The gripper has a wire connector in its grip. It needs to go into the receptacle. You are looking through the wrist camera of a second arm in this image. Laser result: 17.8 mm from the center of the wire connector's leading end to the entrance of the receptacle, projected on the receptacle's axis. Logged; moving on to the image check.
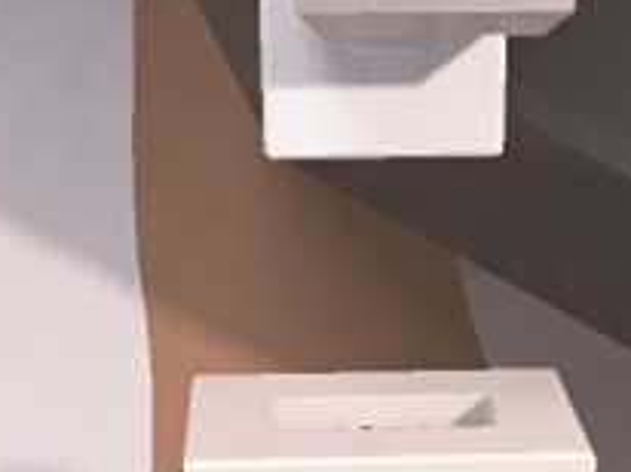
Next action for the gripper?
It's lined up and straight, so push it straight in.
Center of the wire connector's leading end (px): [381, 147]
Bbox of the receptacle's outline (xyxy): [269, 392, 500, 431]
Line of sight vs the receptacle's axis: 71°
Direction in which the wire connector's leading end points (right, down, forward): [0.00, 0.89, 0.45]
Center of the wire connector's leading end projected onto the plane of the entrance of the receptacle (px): [382, 411]
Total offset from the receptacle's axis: 0.0 mm
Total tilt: 0°
